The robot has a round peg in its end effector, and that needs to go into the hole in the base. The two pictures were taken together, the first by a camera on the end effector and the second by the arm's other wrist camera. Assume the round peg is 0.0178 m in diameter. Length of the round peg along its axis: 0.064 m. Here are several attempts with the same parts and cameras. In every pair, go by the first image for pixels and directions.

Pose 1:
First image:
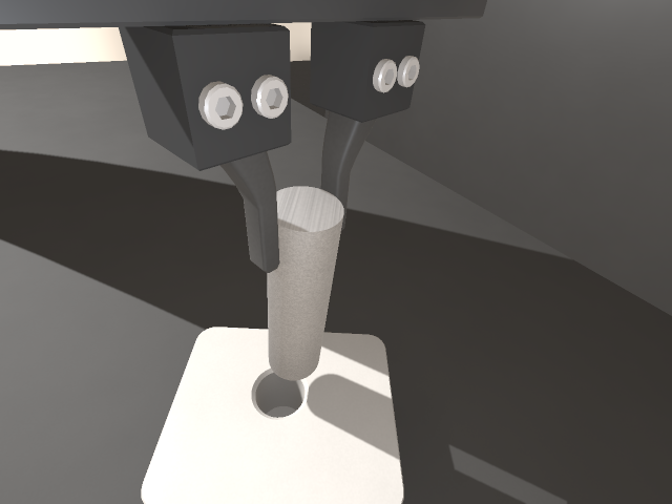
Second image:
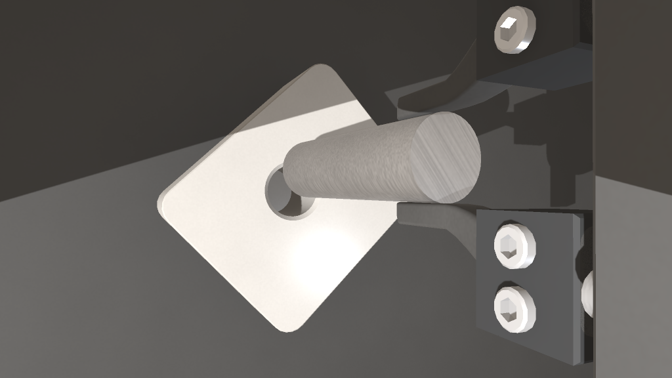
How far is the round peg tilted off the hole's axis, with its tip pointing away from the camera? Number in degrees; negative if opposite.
3

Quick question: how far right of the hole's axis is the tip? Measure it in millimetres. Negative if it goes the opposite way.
5

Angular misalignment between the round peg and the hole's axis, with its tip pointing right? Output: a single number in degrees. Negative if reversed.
-2

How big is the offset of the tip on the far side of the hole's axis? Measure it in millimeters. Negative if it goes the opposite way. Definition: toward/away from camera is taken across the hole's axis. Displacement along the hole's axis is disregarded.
4

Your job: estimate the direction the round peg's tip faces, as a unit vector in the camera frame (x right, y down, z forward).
[-0.12, 0.73, 0.67]

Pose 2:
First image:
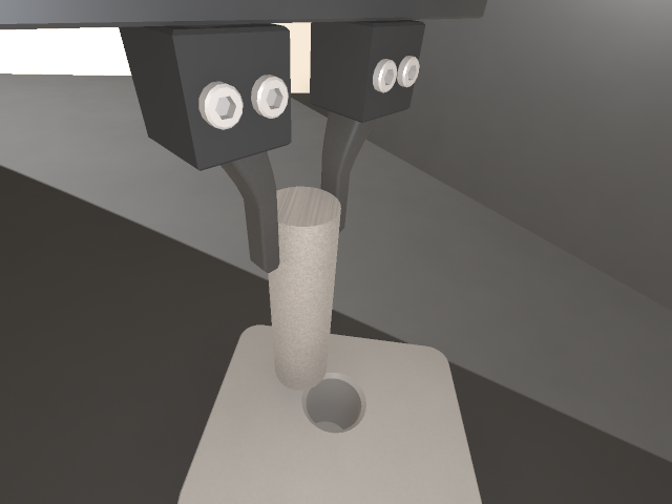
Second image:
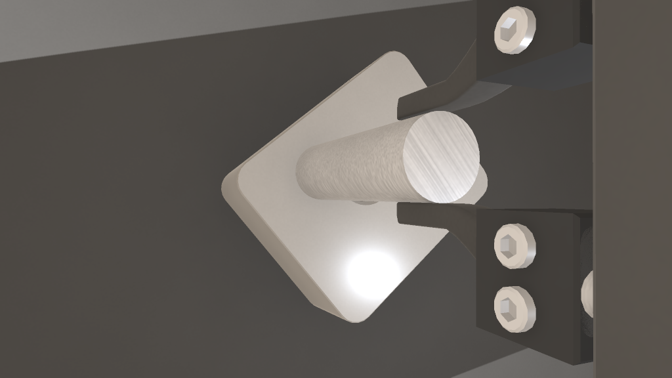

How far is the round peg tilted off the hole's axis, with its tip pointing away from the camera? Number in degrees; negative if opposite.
3

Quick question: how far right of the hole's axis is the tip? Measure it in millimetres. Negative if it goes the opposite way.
-12

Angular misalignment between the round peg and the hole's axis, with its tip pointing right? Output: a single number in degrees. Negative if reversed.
2

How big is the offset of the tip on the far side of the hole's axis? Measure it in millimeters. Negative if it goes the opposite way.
10

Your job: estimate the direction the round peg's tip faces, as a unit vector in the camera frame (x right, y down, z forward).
[-0.07, 0.78, 0.62]

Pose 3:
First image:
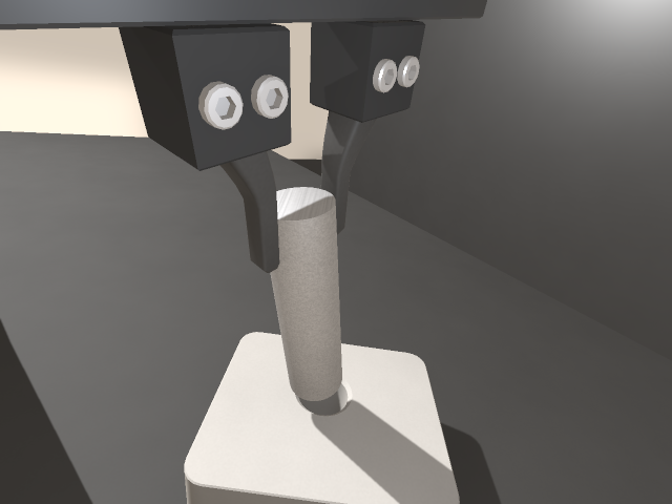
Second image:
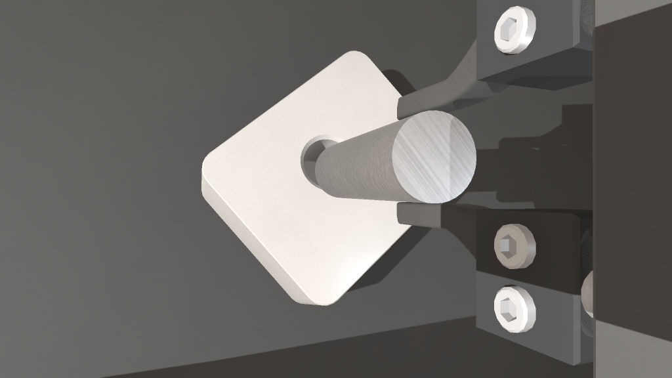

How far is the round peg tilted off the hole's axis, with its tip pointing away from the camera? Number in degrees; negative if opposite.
9

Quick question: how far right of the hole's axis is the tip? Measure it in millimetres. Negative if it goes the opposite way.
-3

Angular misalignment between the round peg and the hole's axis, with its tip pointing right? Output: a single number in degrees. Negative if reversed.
9

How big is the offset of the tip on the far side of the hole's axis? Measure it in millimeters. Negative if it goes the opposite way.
-5

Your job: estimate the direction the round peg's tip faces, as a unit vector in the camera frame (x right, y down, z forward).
[0.03, 0.83, 0.55]

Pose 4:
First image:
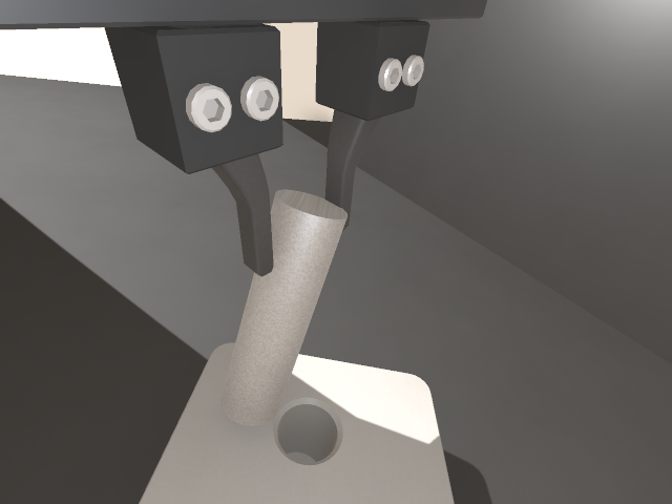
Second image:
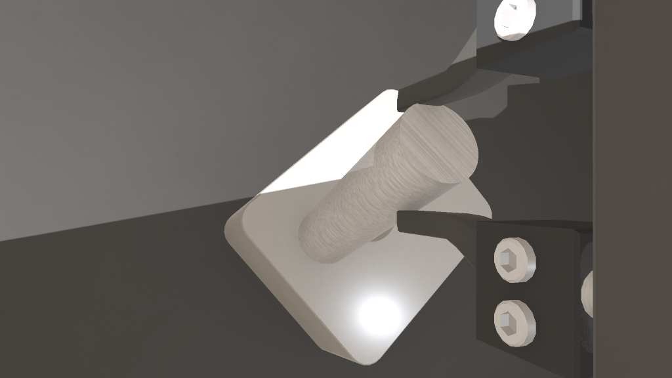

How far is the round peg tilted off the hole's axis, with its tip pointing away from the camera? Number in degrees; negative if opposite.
-9

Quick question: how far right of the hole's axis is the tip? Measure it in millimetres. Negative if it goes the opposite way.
-18

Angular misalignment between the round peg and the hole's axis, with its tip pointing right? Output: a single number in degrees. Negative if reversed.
-8

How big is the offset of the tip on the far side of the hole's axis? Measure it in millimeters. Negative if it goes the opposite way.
5

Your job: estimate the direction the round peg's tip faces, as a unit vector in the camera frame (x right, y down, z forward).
[-0.31, 0.88, 0.36]

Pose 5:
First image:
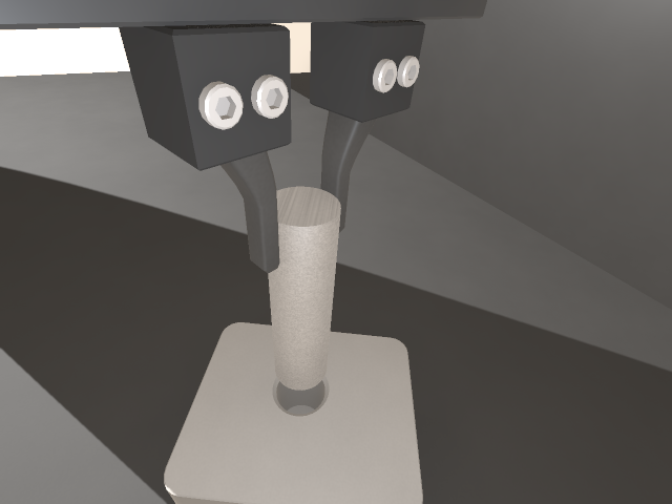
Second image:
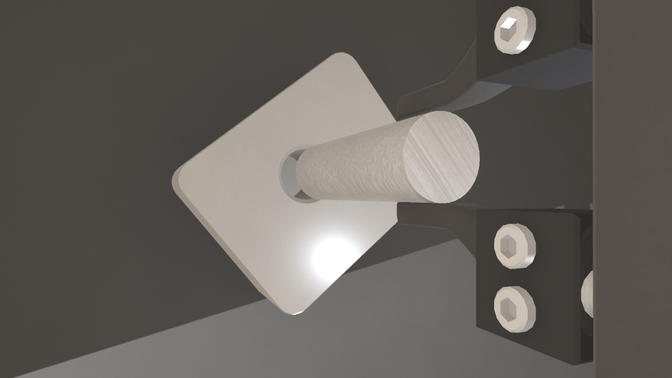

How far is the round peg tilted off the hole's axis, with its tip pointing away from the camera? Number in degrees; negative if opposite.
0

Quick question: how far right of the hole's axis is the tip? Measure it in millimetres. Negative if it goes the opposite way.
0

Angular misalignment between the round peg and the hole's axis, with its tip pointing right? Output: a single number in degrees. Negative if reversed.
0

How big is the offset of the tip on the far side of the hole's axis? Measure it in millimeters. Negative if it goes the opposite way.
0

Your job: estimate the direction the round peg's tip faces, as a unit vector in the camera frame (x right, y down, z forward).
[-0.07, 0.78, 0.62]

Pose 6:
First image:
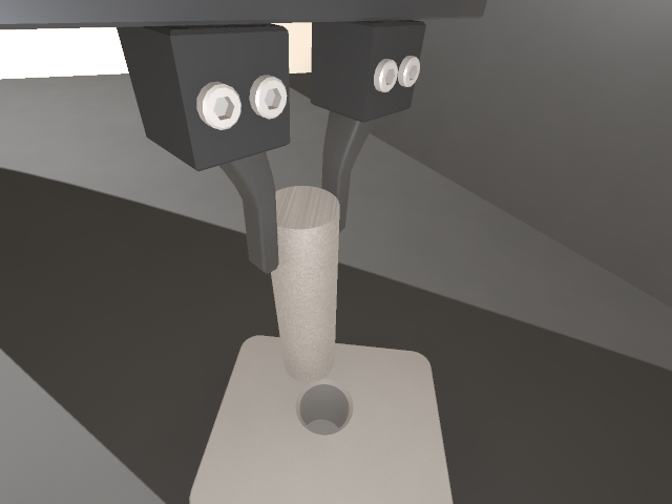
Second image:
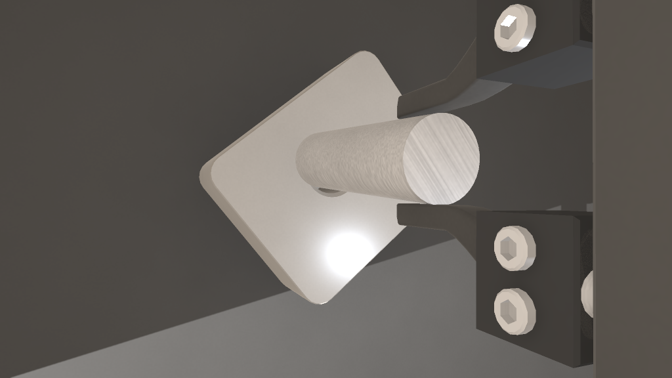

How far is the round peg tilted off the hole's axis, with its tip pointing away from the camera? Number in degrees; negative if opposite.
3

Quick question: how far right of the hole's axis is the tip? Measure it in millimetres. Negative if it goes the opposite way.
-6

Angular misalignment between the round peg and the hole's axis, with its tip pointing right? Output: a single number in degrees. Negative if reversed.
3

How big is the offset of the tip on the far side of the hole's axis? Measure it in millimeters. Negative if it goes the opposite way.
8

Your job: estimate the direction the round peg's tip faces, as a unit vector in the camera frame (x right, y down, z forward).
[-0.02, 0.75, 0.66]
